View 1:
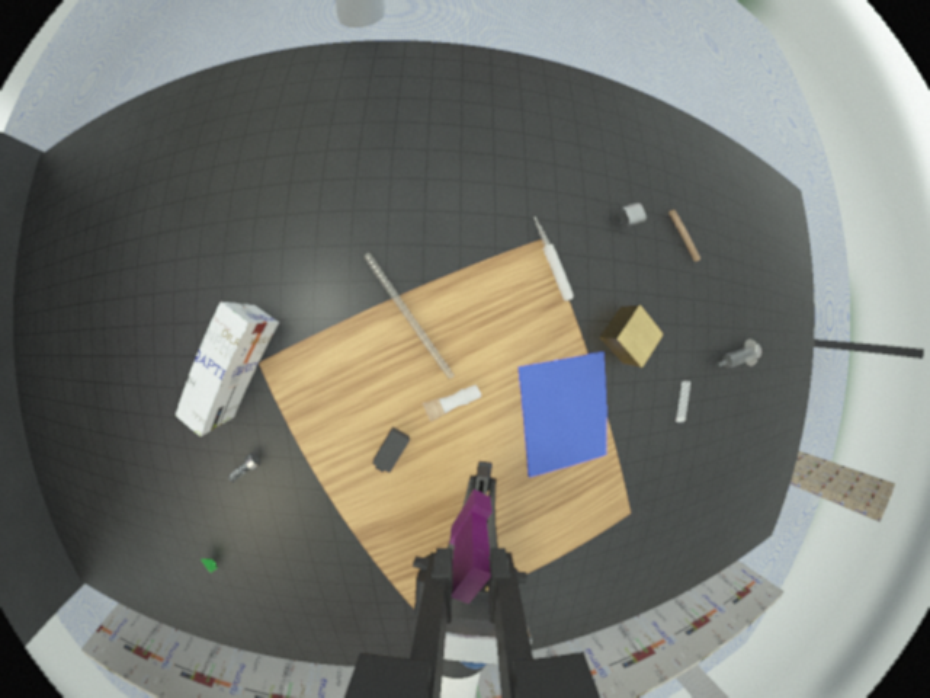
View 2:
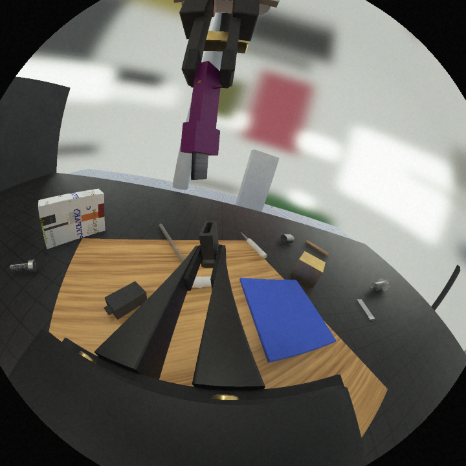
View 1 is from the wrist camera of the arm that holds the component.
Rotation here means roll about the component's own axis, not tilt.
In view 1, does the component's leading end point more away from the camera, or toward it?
Away
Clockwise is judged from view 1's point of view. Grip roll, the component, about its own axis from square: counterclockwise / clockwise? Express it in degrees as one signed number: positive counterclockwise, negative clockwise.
-28
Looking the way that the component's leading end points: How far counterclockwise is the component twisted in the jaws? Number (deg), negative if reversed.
-28
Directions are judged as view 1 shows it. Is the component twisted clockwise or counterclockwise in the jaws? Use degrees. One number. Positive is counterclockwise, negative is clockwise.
-28
